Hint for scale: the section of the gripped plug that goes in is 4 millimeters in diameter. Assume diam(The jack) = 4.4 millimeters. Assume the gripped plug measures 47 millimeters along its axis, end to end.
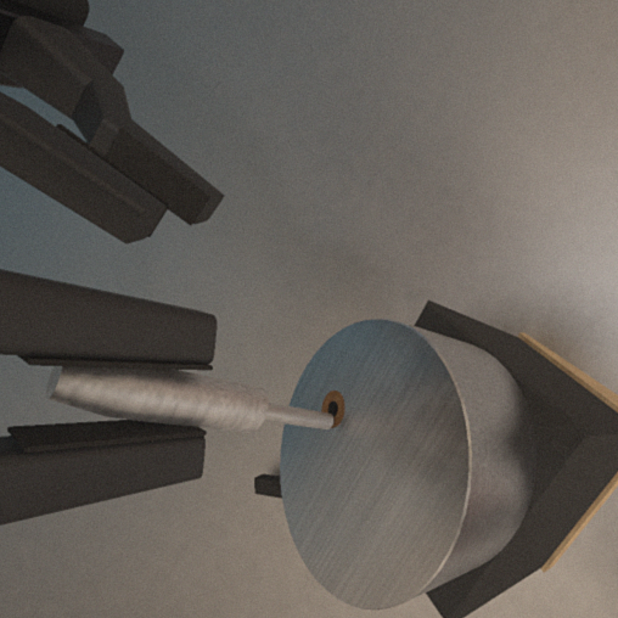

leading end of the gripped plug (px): [330, 421]
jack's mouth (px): [333, 409]
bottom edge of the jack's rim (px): [332, 417]
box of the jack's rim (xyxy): [327, 400, 338, 417]
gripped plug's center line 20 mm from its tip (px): [245, 408]
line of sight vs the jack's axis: 56°
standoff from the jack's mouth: 1.5 mm
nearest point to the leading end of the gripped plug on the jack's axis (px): [327, 408]
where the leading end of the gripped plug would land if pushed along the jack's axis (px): [335, 422]

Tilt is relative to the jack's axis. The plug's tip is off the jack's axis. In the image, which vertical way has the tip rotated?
Down

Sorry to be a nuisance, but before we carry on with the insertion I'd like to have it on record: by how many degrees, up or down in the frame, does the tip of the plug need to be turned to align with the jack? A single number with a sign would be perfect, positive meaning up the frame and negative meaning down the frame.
+7°

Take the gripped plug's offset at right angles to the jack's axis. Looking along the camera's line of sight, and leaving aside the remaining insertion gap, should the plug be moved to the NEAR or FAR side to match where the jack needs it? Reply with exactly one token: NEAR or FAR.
FAR

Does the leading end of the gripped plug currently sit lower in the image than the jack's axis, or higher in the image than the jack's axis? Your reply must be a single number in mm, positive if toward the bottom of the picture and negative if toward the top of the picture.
3.3

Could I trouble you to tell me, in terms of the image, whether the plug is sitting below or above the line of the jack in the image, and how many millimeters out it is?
Below, 3.3 mm
